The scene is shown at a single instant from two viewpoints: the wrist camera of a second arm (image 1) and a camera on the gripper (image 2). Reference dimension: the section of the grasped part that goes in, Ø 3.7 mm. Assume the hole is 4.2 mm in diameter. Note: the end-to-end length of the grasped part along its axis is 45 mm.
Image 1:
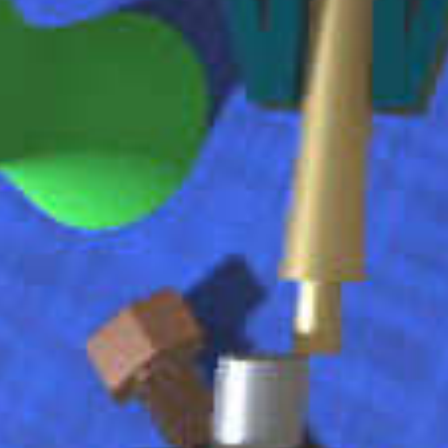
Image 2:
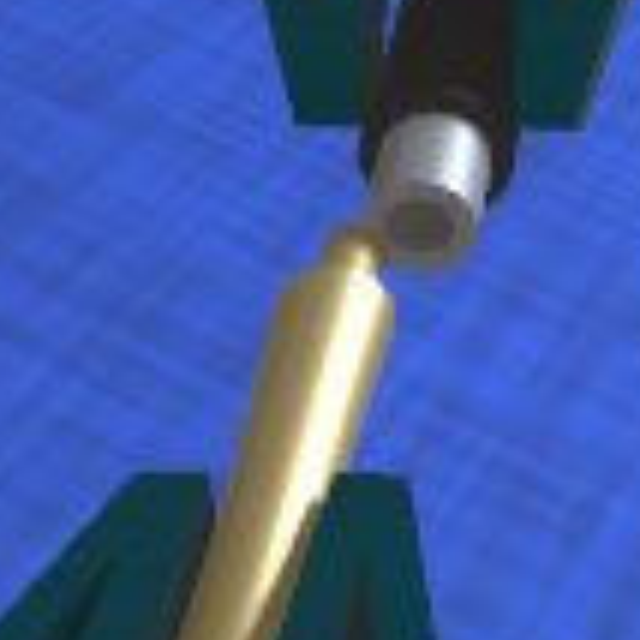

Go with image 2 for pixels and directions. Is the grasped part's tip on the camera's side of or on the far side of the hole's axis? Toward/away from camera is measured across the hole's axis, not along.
Far side
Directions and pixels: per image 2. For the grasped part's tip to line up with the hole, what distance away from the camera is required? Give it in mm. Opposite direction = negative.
-2.1
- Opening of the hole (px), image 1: [262, 356]
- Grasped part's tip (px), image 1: [313, 354]
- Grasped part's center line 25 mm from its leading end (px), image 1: [340, 55]
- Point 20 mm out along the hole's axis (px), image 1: [281, 111]
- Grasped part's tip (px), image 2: [355, 244]
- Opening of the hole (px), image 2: [419, 228]
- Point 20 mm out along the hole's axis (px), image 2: [358, 481]
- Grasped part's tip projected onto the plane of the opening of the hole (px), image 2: [356, 242]
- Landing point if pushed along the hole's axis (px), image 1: [313, 356]
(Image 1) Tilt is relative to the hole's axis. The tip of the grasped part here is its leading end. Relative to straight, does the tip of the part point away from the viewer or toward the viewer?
toward
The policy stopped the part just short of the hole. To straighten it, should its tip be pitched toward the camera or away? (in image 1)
Its tip should be pitched away from the camera.
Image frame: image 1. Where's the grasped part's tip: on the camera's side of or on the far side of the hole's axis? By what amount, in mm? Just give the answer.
Far side, 0.3 mm
